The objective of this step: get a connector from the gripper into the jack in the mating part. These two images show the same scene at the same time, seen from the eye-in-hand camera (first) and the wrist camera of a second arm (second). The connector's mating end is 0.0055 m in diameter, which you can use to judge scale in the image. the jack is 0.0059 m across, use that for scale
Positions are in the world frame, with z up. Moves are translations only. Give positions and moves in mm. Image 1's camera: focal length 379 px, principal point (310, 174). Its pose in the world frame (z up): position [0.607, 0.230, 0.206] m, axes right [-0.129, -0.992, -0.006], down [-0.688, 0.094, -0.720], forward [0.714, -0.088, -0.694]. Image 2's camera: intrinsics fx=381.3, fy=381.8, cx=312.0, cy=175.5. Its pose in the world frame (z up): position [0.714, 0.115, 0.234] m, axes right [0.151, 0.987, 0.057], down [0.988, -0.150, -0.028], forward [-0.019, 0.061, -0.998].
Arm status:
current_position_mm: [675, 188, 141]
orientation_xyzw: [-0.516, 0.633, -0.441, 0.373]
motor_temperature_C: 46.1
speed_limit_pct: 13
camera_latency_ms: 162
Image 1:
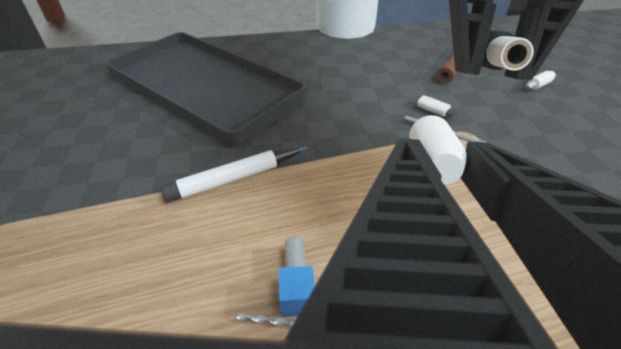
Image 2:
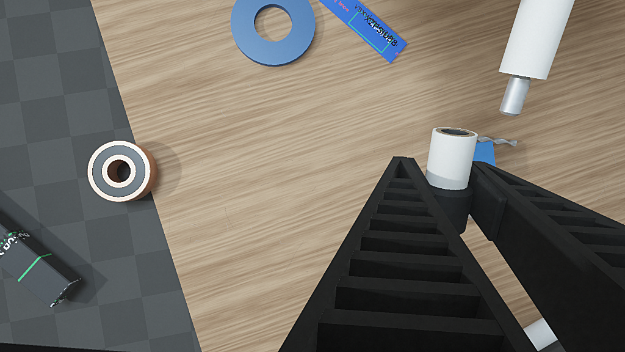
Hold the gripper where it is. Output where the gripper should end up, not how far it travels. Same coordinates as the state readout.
[675, 188, 141]
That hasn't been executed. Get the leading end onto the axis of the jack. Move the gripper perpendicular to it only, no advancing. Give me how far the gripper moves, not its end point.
[4, -26, 22]
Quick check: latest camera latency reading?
162 ms
